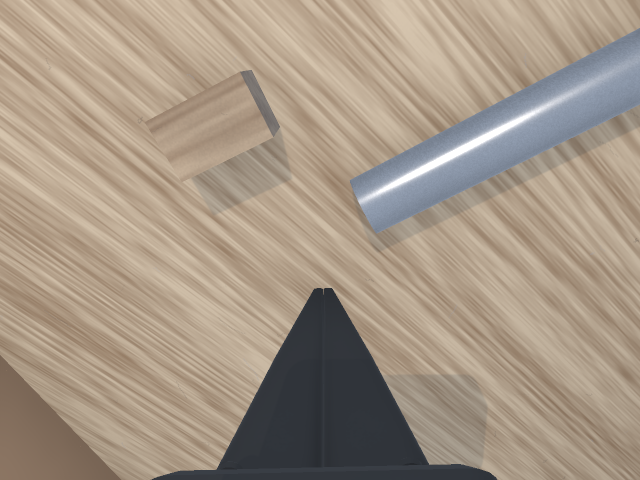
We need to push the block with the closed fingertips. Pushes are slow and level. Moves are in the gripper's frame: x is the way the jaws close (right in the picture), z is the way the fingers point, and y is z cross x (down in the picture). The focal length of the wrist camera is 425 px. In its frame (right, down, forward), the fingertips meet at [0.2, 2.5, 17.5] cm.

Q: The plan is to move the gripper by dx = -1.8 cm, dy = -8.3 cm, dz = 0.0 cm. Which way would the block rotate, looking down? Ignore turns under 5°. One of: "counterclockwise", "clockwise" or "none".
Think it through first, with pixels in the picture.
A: The push goes from [323, 299] to [260, 87].
In the picture, it goes mostly up.
The center of mass is at [217, 124]. Projected to the push's height, it's at [221, 121].
The push's line passes right of the center of mass.
Pushing up, right of the center of mass, turns it counterclockwise.
Answer: counterclockwise

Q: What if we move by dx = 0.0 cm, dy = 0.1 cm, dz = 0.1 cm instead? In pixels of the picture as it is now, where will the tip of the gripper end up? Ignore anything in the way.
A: [323, 299]

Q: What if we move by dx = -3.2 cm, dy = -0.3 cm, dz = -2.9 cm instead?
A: [230, 339]

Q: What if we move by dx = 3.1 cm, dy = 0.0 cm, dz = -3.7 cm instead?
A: [418, 356]
